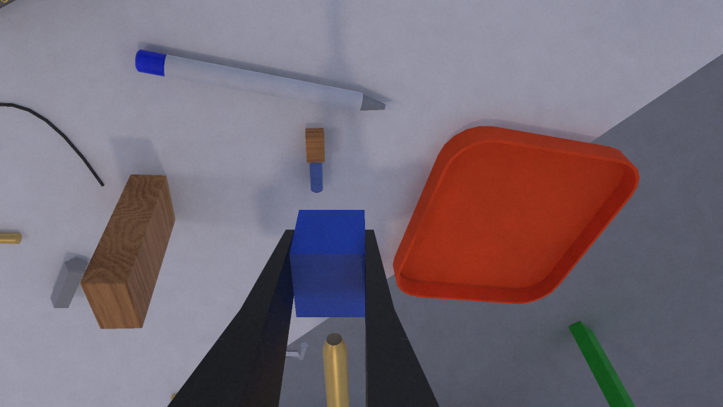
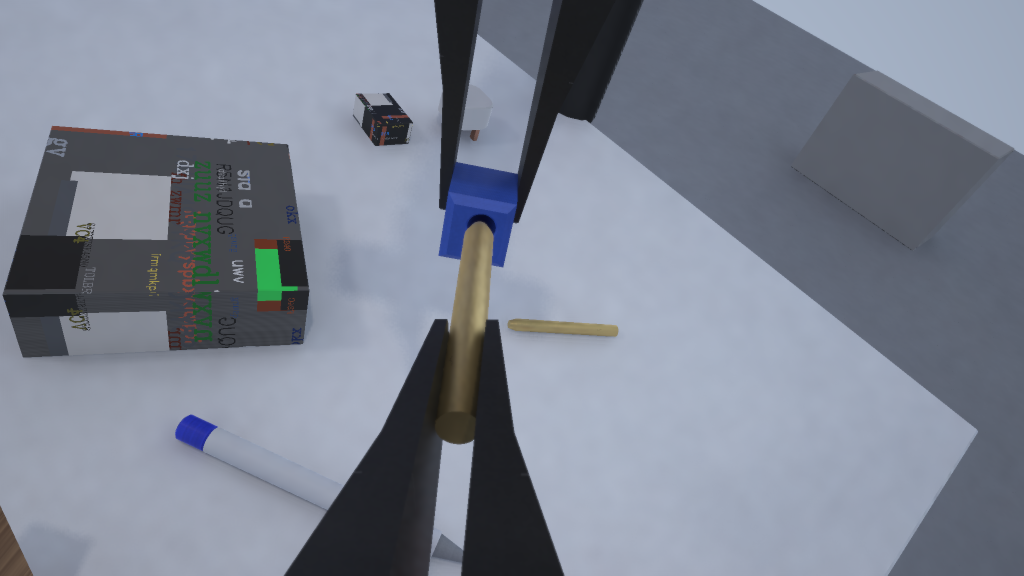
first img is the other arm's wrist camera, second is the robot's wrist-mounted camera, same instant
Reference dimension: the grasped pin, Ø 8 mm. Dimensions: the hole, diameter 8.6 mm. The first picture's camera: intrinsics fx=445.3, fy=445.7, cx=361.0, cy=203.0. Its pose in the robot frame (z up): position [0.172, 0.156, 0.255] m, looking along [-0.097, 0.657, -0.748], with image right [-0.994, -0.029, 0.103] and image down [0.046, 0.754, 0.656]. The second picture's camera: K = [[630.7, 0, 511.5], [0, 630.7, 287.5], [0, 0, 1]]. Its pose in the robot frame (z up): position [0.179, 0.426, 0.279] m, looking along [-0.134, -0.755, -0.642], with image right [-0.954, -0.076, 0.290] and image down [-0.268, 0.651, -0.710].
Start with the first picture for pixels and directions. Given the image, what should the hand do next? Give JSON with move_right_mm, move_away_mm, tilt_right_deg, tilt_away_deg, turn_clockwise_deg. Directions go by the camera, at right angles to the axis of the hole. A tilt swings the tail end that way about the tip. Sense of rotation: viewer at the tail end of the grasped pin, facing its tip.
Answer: {"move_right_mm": 1.1, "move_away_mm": 5.1, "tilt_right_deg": -1, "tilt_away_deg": 0, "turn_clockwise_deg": 0}
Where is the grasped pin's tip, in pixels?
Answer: (334, 339)
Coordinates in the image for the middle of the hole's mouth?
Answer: (336, 302)
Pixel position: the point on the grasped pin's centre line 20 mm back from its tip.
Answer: (336, 378)
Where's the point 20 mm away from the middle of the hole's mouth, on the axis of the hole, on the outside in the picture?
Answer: (337, 344)
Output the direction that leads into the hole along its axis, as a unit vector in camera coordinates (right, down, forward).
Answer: [0.00, -0.85, -0.53]
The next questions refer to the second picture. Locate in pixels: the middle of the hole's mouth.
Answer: (481, 228)
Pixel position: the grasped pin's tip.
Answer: (479, 229)
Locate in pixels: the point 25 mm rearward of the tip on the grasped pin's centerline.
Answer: (474, 276)
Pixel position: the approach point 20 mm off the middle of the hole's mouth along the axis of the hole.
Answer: (476, 261)
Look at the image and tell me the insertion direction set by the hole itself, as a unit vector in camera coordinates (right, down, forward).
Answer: [0.02, -0.53, 0.85]
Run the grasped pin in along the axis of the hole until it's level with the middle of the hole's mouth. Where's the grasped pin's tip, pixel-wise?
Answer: (481, 212)
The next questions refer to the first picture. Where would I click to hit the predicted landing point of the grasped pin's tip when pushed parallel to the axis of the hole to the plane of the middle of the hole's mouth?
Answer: (332, 314)
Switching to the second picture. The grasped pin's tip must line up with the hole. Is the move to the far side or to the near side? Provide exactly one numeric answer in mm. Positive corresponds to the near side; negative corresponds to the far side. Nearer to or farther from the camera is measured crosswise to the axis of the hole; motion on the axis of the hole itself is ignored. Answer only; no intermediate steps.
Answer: -5.2
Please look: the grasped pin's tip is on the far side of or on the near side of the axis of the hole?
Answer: Near side
